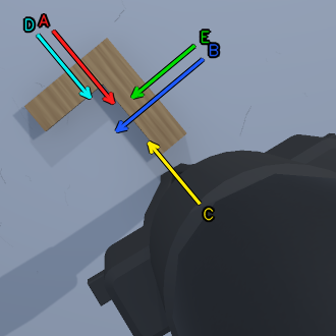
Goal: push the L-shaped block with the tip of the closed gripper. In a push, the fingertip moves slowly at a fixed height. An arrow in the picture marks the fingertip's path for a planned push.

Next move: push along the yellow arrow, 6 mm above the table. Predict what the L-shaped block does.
It slides along with almost no turn.
